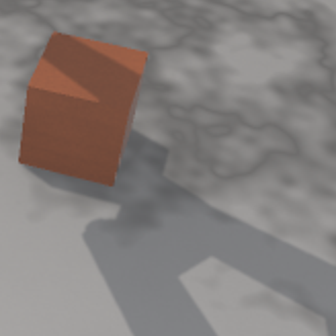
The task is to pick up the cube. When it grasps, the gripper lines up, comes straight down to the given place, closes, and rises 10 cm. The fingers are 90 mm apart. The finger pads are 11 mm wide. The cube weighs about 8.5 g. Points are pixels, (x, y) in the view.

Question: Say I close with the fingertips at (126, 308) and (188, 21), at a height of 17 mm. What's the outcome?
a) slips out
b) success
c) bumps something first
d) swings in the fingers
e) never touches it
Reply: e
